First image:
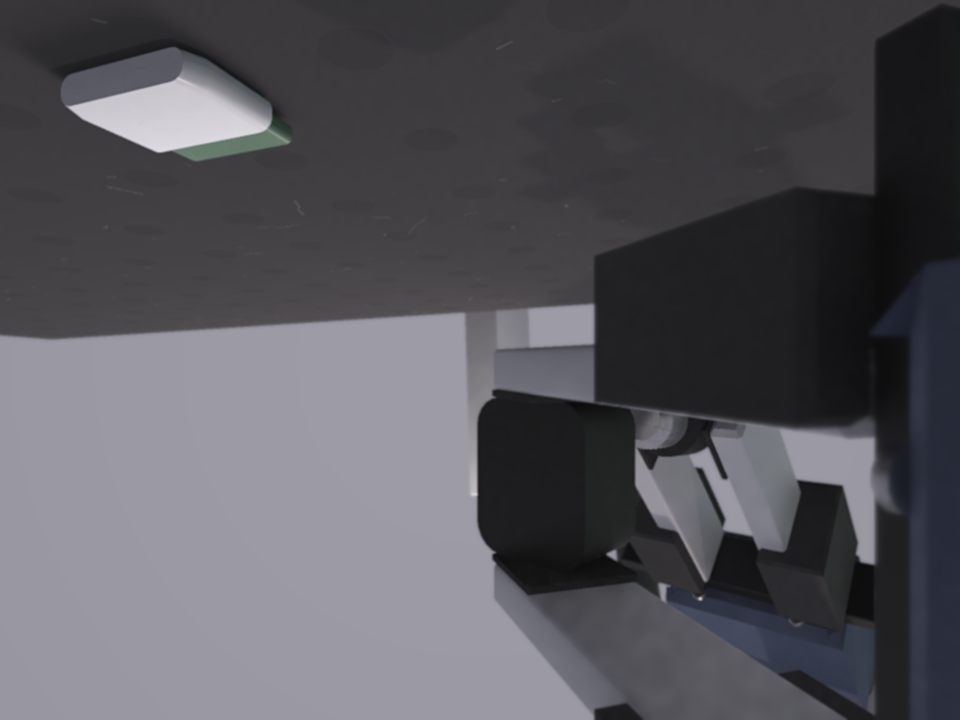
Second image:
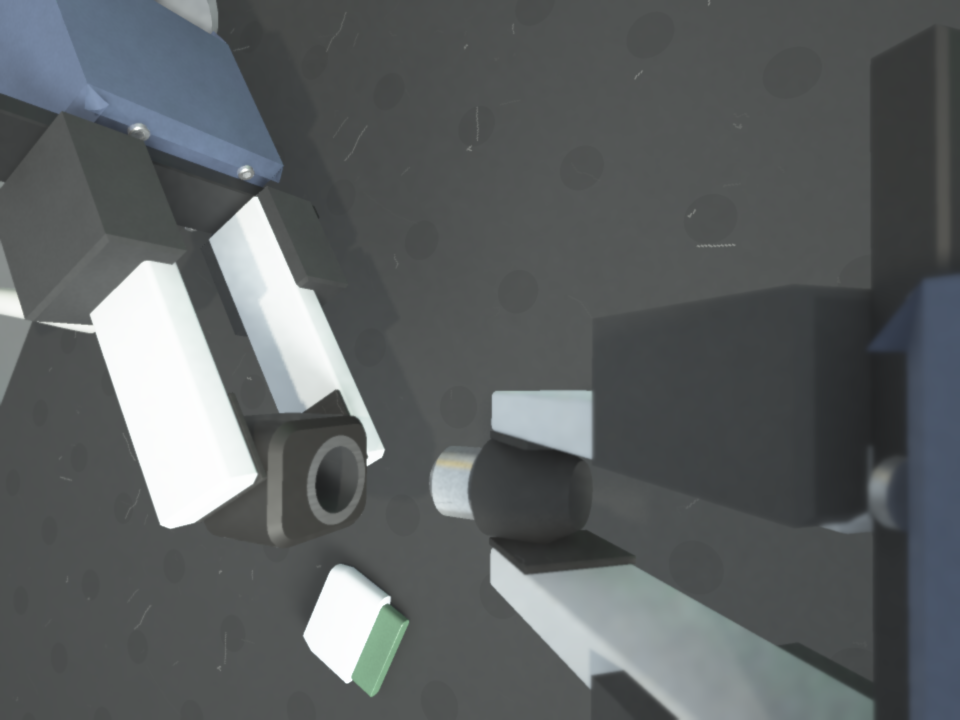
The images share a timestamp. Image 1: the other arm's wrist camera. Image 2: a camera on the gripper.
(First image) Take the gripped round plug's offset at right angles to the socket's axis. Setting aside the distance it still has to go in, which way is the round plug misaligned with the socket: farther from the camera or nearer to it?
Nearer
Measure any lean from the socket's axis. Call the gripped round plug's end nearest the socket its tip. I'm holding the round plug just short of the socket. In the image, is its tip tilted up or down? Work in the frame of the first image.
Up
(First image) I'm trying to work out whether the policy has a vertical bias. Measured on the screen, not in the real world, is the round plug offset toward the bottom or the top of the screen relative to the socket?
Top
